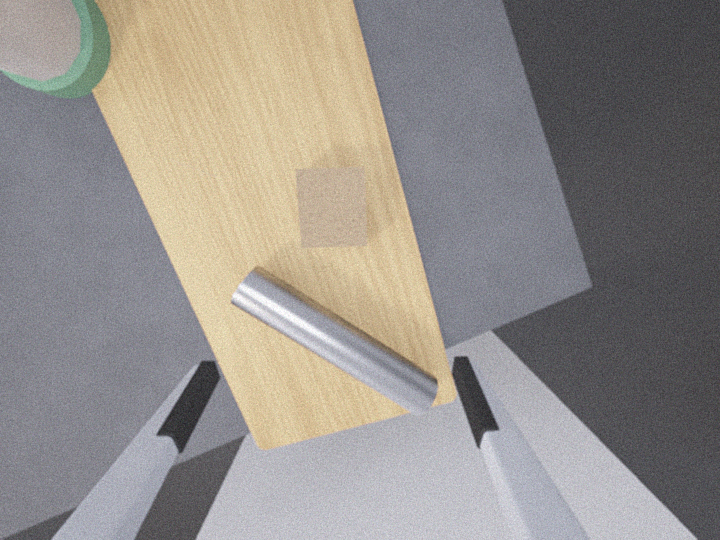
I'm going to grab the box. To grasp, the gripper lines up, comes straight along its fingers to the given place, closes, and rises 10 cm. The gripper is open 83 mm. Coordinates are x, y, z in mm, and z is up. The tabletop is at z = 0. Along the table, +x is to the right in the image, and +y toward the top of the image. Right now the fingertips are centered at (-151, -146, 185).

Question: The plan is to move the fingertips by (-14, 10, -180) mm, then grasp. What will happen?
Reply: The fingers miss it, and close on air.
